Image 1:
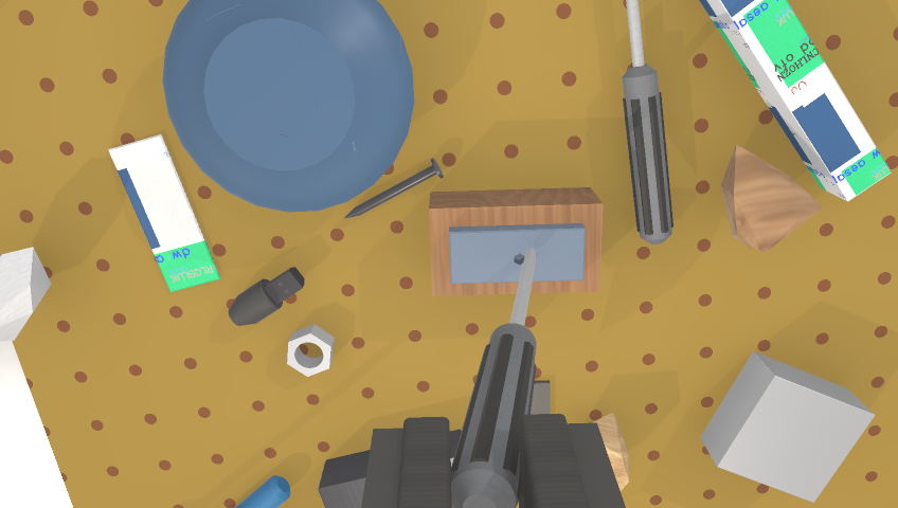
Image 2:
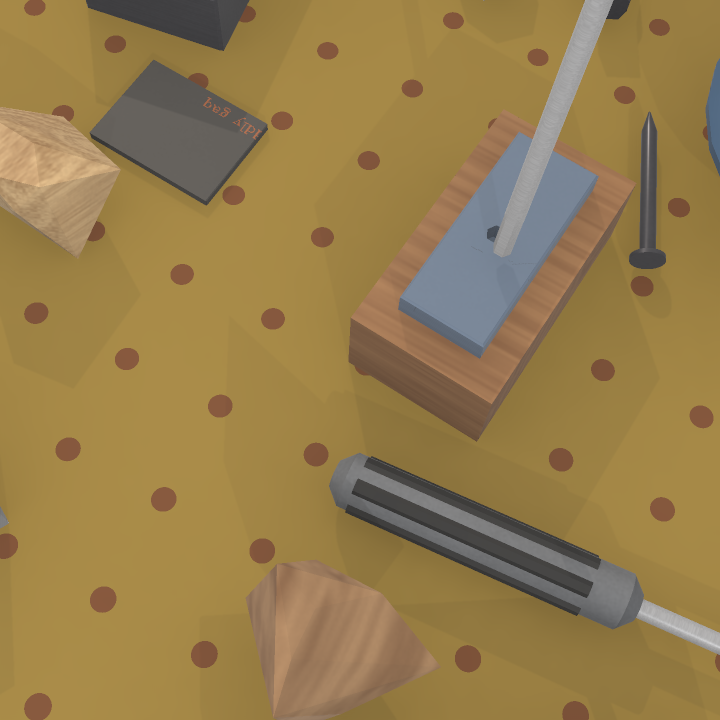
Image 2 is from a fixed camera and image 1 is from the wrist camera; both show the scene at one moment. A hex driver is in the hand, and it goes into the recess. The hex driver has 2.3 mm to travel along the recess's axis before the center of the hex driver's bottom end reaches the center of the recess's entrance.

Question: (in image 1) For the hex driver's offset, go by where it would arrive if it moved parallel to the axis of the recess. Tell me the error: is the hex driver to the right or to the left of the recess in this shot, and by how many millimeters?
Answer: To the right, 4.3 millimeters
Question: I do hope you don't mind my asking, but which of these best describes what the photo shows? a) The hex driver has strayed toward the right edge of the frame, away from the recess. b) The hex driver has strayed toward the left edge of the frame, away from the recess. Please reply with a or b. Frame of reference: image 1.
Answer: a
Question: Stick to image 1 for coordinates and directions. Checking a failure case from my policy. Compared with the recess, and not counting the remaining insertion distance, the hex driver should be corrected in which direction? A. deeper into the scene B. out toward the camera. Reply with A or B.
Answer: A
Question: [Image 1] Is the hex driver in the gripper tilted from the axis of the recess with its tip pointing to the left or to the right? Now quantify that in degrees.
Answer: right, 9.8 degrees
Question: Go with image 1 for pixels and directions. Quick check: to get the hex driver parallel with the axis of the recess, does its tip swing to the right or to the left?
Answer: left
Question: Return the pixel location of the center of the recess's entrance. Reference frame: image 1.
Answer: [519, 259]
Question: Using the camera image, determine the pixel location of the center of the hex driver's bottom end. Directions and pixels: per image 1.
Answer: [531, 253]
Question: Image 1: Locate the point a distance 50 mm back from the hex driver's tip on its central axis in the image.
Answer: [518, 316]
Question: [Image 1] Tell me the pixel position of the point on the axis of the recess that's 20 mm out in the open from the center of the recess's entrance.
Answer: [525, 281]
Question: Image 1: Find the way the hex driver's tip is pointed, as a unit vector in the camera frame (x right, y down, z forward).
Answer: [0.18, -0.33, 0.93]
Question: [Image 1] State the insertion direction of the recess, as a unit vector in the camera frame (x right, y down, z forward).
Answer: [0.00, -0.32, 0.95]
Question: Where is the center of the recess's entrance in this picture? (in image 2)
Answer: [496, 234]
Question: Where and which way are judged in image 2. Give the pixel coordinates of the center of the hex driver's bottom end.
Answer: [501, 250]
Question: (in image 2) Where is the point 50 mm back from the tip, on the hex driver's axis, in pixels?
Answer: [578, 53]
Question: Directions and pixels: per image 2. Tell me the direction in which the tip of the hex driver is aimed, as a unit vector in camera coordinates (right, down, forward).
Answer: [-0.13, 0.51, 0.85]
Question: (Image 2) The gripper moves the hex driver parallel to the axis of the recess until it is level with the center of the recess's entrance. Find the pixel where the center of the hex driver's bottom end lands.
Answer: [499, 255]
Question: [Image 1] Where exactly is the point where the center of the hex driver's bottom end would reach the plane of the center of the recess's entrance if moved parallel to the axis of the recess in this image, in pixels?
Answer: [530, 250]
